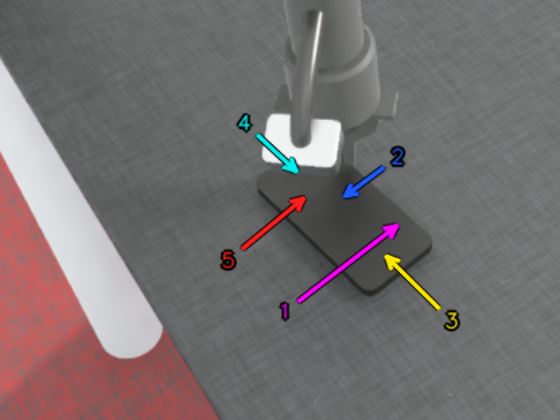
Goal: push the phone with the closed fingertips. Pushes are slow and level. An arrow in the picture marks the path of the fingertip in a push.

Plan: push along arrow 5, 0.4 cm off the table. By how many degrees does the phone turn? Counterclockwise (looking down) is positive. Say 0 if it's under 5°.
-19
